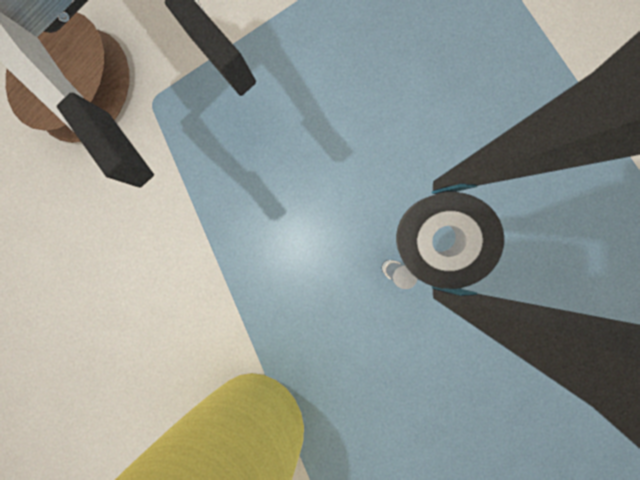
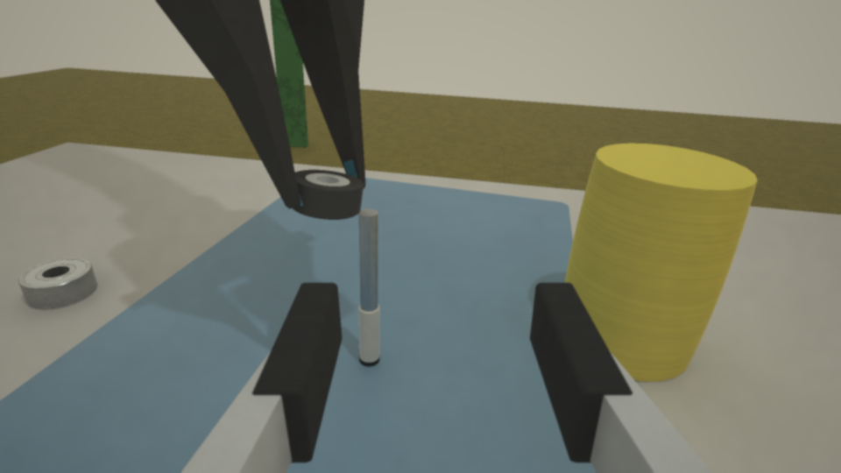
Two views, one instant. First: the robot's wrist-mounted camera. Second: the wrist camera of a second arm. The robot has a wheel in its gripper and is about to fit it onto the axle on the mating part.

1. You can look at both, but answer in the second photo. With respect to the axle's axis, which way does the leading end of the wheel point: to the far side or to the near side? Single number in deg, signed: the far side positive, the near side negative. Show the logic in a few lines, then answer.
Leading end at [325, 207]
10 mm back along its center line: [327, 186]
If it were straight, that would be at [324, 187]
The difference has a component of 0.6 px to the far side
At about 0.8 px/mm, that's 0.6 / 0.8 = 0.7 mm
Its tail end leans asin(0.7 / 10) = 4° that way, so its leading end points to the near side
Answer: -4
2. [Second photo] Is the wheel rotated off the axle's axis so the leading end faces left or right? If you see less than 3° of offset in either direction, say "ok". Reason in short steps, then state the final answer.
Leading end at [325, 207]
10 mm back along its center line: [327, 186]
If it were straight, that would be at [324, 187]
The difference has a component of 3.0 px right
At about 2.25 px/mm, that's 3.0 / 2.25 = 1.3 mm
Its tail end leans asin(1.3 / 10) = 7° that way, so its leading end points left
Answer: Left
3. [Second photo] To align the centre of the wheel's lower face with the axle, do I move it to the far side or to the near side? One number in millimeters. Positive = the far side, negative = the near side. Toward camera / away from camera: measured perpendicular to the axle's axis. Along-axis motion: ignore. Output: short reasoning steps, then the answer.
Leading end at [325, 207], axle at [368, 212]
Gap along the axis ≈ 3.3 mm
Pushed straight on, it lands at [325, 214]
Its miss has a component of 0.7 px to the near side
Scale that way ≈ 0.87 px/mm
Offset = 0.7 / 0.87 = 0.8 mm
Answer: +0.8
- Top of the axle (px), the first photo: [405, 277]
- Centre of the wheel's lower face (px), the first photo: [440, 237]
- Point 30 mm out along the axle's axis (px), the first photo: [417, 285]
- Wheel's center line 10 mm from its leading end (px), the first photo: [446, 240]
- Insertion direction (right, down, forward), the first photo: [0.20, 0.06, 0.98]
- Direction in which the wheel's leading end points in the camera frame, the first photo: [0.23, -0.10, 0.97]
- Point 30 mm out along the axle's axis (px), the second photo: [368, 150]
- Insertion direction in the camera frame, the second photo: [-0.04, 0.90, 0.44]
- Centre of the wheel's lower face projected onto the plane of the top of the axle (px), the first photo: [438, 238]
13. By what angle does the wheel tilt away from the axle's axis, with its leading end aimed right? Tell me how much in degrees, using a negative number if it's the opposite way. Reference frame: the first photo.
+2
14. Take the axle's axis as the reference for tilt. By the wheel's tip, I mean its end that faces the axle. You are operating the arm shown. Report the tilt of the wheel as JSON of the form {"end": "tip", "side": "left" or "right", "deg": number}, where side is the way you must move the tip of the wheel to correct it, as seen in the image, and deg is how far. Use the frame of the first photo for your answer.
{"end": "tip", "side": "left", "deg": 2}
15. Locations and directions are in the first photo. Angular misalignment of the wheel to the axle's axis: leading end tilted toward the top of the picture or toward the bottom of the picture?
Up
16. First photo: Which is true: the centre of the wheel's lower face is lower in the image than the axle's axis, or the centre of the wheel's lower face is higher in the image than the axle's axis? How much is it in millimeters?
Higher, 15.3 mm
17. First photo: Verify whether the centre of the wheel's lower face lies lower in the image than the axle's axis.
No
